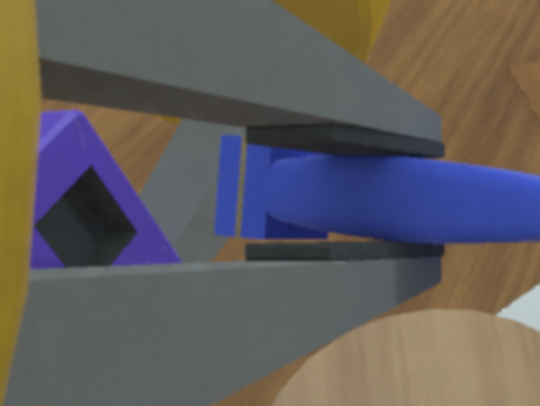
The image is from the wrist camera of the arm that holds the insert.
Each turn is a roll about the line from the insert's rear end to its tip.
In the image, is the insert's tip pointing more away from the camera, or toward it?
Away
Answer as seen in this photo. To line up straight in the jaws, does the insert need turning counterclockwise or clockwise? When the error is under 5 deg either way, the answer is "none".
none
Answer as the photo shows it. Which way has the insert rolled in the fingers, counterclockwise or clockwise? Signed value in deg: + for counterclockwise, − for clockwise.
-0.1
